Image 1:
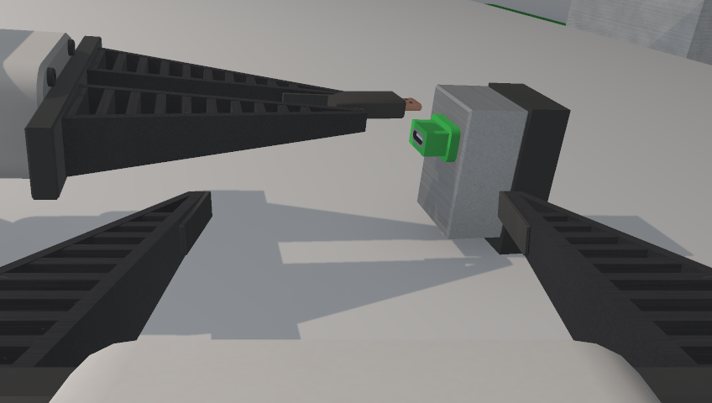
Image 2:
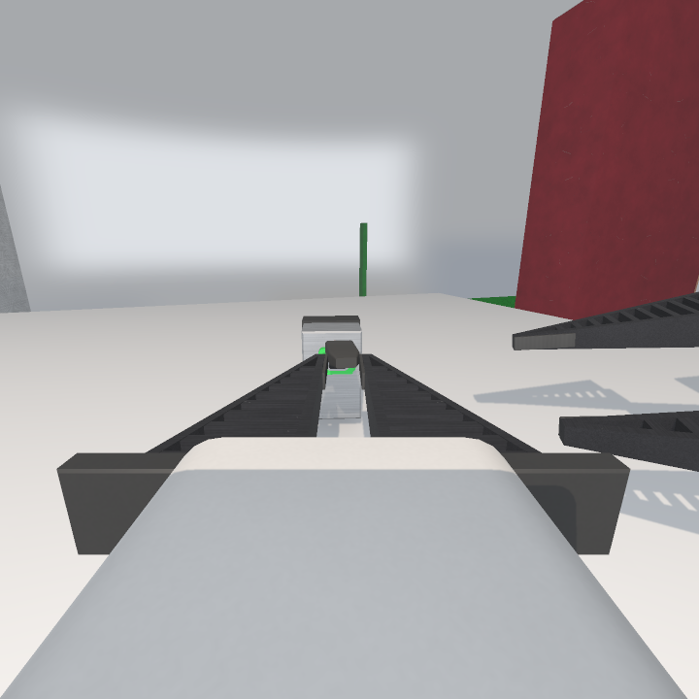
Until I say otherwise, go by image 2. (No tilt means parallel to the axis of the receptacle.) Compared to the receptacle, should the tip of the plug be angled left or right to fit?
Right.
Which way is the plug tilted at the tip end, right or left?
Left
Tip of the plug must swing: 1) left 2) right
2
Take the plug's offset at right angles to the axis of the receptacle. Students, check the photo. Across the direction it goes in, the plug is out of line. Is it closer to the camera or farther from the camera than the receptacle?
Closer
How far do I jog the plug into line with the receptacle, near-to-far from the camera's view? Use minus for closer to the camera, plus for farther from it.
+12 mm
